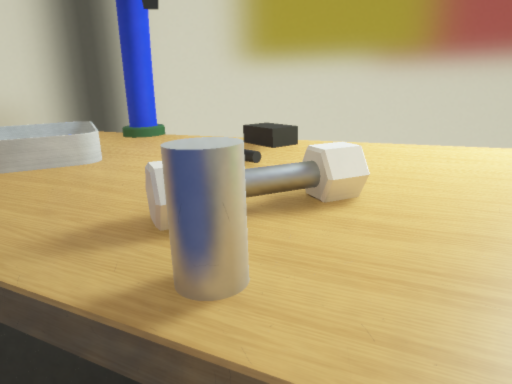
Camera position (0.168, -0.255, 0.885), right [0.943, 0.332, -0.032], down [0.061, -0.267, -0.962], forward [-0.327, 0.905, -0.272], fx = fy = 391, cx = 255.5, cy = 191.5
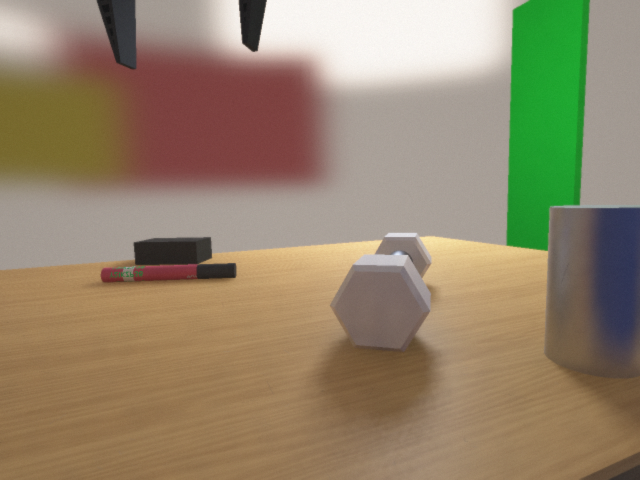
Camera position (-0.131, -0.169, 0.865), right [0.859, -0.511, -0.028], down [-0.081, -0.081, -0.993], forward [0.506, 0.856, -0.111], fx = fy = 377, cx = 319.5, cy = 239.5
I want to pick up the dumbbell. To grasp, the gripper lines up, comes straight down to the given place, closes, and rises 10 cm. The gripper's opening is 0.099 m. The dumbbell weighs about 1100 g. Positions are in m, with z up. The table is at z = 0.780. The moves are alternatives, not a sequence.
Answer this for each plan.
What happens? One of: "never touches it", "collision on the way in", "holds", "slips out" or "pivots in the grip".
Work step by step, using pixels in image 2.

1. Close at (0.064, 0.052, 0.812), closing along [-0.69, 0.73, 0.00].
Open fingertips: (331, 262) and (460, 265)
Their height above the table: 0.032 m
Way in: clear.
The fingers overlap it by 0.004 m from their tips.
They meet a corner or a slope.
That's too steep for friction to hold.
Answer: slips out

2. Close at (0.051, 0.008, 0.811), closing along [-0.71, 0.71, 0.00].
Open fingertips: (348, 274) and (503, 277)
Their height above the table: 0.031 m
Way in: clear.
The fingers overlap it by 0.004 m from their tips.
They meet a corner or a slope.
That's too steep for friction to hold.
Answer: slips out

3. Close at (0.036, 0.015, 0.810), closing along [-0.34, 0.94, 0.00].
Open fingertips: (338, 271) and (476, 288)
Their height above the table: 0.030 m
Way in: clear.
The fingers overlap it by 0.017 m from their tips.
They meet a corner or a slope.
That's too steep for friction to hold.
Answer: slips out

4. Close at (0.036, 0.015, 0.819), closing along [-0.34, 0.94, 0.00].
Open fingertips: (336, 260) and (475, 274)
Their height above the table: 0.039 m
Way in: clear.
The fingers overlap it by 0.009 m from their tips.
They meet a corner or a slope.
That's too steep for friction to hold.
Answer: slips out
